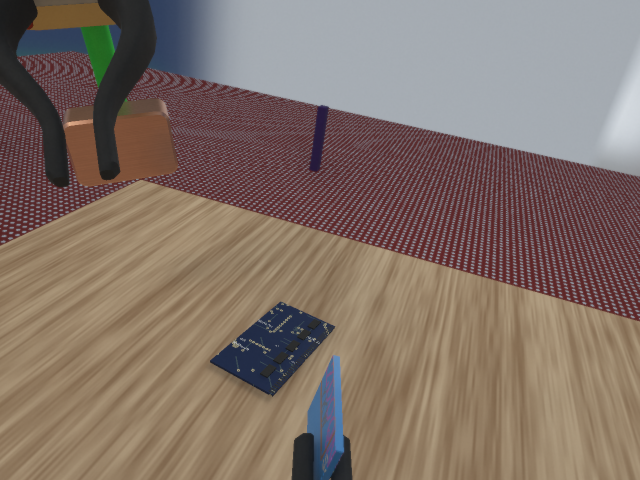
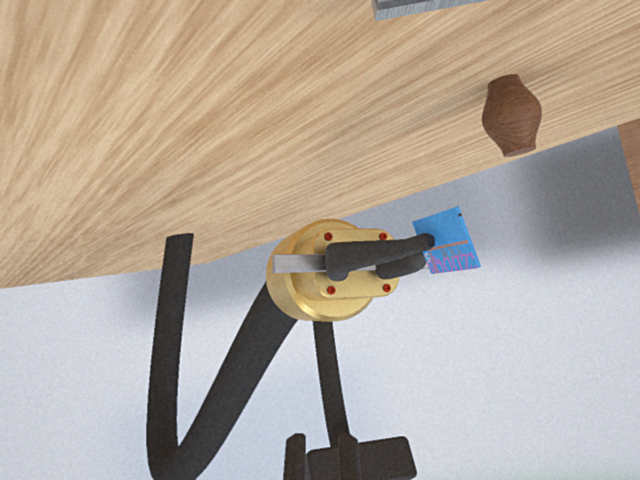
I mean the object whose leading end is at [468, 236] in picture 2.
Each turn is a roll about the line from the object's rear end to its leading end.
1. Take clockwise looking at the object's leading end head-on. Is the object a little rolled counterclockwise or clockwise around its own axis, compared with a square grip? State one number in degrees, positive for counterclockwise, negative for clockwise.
18
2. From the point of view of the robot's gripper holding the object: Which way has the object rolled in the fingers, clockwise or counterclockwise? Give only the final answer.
clockwise
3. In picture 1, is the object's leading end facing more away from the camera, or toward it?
away
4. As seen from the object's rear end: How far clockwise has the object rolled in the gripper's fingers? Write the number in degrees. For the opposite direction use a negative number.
18
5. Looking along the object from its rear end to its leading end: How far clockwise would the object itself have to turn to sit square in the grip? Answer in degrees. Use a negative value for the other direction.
-18
